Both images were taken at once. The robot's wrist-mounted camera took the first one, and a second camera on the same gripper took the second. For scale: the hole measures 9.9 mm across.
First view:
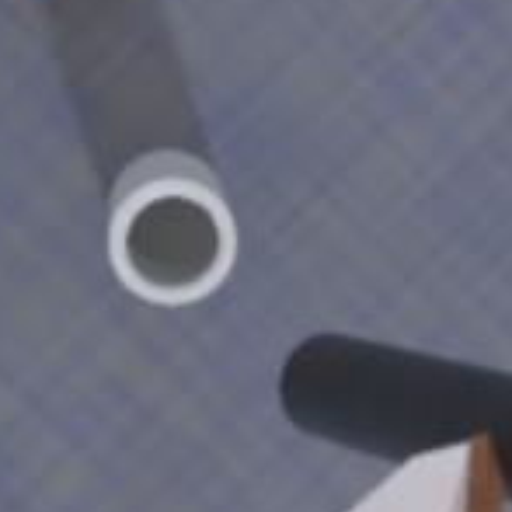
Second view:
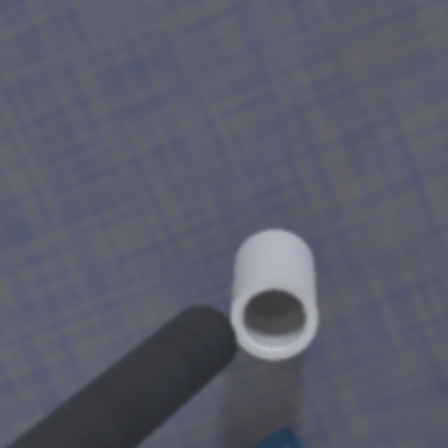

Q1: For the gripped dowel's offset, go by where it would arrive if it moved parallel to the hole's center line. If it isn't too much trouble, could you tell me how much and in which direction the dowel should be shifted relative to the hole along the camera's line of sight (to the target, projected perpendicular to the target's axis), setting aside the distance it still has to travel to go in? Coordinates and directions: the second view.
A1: 11.3 mm away from the camera
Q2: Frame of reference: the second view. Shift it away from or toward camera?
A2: Away
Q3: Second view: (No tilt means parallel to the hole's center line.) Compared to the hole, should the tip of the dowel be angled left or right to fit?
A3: Left.
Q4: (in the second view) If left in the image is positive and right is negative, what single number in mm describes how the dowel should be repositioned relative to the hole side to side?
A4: -9.9 mm
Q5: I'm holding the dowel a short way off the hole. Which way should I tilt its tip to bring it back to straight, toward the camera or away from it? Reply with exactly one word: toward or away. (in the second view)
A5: toward
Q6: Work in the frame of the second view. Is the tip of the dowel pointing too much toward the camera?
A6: No
